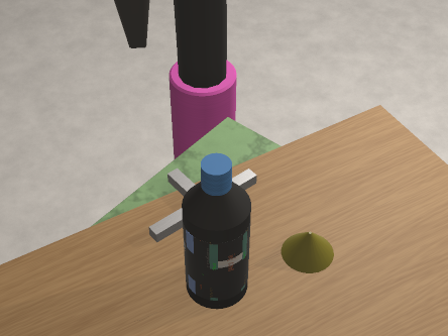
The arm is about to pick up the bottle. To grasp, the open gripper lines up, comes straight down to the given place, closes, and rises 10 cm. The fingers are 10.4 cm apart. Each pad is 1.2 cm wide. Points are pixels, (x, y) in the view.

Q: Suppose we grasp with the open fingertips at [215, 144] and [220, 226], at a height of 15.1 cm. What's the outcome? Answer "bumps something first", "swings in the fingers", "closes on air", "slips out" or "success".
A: success
